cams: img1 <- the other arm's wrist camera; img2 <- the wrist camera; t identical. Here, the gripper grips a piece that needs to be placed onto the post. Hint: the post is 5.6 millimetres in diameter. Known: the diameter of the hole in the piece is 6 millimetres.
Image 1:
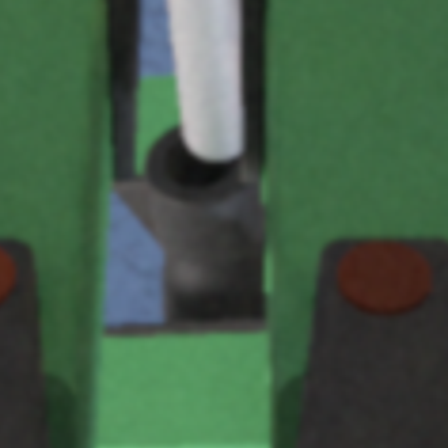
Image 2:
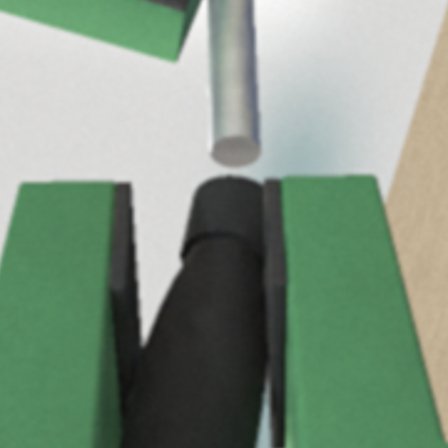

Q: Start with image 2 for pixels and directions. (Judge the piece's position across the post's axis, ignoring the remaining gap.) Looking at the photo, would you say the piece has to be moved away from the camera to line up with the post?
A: No
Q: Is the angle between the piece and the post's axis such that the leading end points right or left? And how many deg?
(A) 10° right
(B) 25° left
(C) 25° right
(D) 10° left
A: A
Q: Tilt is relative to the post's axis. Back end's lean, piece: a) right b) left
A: b
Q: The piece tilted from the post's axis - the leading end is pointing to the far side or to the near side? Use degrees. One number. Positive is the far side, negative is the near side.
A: 7
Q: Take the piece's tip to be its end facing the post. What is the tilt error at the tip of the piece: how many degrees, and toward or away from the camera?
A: 7° away from the camera
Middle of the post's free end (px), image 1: (218, 129)
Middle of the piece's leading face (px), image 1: (199, 160)
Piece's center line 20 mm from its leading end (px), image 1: (229, 302)
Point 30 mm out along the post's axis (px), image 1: (233, 290)
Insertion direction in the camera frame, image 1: [-0.05, -0.56, -0.82]
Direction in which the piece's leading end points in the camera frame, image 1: [-0.13, -0.70, -0.70]
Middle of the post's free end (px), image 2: (235, 152)
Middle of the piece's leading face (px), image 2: (236, 204)
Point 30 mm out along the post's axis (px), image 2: (243, 393)
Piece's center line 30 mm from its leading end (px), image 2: (190, 433)
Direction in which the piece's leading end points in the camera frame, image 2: [0.14, -0.78, 0.61]
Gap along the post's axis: 5.6 mm
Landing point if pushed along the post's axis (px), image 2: (235, 162)
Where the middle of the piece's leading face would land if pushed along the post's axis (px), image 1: (195, 126)
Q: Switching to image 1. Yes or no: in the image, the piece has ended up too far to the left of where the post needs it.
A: Yes
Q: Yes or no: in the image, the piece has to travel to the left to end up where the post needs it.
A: No
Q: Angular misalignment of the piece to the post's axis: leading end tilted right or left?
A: Left
